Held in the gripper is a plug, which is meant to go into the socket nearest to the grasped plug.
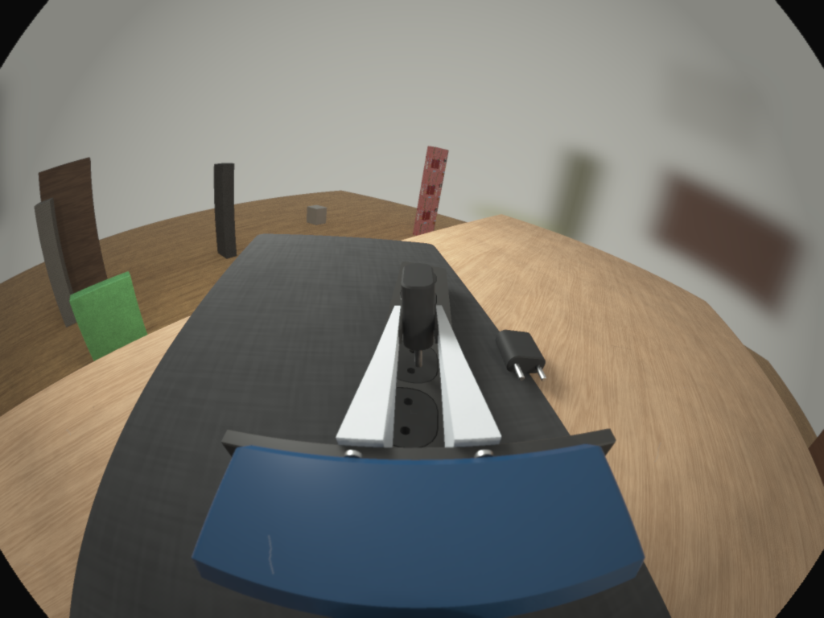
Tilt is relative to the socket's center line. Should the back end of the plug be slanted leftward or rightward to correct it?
It should be slanted rightward.

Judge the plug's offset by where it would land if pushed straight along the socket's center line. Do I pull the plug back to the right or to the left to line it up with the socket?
left
